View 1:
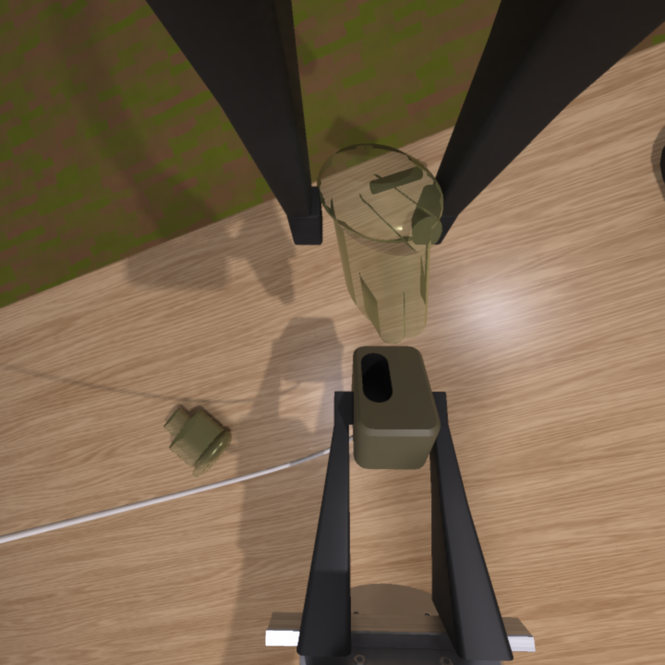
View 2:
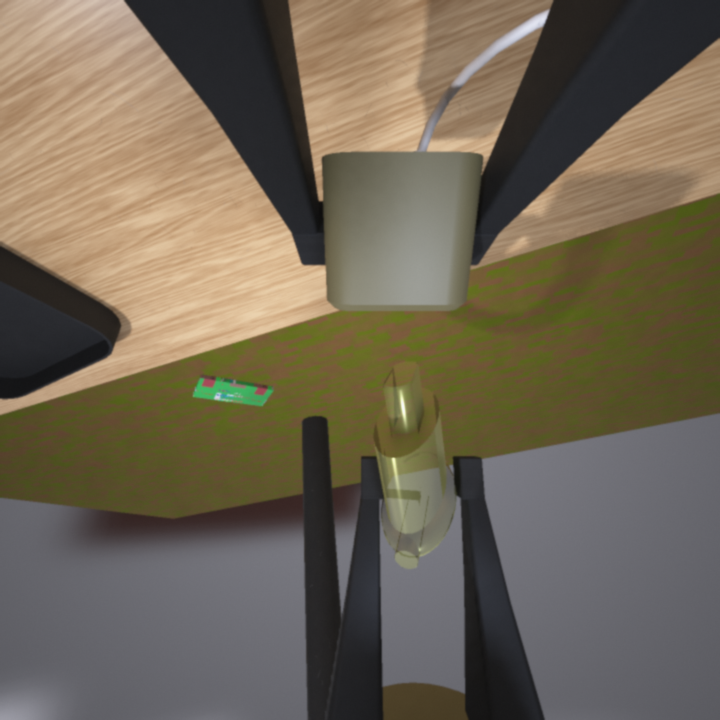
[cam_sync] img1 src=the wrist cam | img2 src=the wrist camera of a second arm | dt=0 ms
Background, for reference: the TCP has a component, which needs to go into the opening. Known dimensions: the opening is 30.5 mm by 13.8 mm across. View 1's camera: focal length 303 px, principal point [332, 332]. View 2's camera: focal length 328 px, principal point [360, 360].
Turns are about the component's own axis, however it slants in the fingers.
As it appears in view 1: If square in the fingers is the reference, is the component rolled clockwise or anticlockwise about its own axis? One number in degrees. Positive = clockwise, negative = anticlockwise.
-17.9
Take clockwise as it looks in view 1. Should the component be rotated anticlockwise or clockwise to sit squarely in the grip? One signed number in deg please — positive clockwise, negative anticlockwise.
+17.9
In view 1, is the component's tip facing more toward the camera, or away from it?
away
